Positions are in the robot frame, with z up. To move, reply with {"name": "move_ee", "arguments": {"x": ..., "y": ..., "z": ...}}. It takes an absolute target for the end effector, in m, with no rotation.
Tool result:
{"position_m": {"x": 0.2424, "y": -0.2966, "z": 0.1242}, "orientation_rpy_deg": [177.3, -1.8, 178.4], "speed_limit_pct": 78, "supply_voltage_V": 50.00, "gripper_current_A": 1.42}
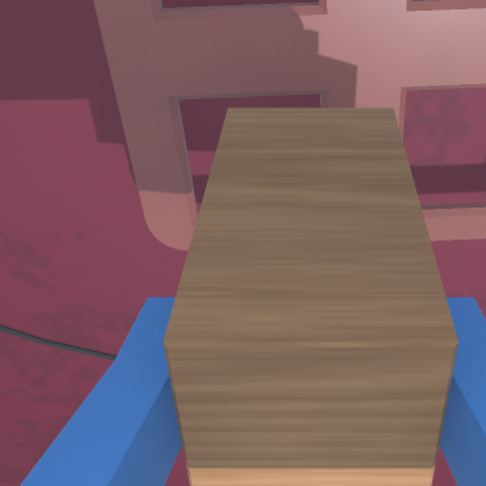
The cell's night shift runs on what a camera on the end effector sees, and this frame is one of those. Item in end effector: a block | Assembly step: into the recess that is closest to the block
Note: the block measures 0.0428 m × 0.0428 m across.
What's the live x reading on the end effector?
0.2424 m
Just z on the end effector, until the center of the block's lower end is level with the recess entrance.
{"name": "move_ee", "arguments": {"x": 0.2424, "y": -0.2966, "z": 0.0981}}
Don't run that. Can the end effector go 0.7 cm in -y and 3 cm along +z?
{"name": "move_ee", "arguments": {"x": 0.2424, "y": -0.3036, "z": 0.1542}}
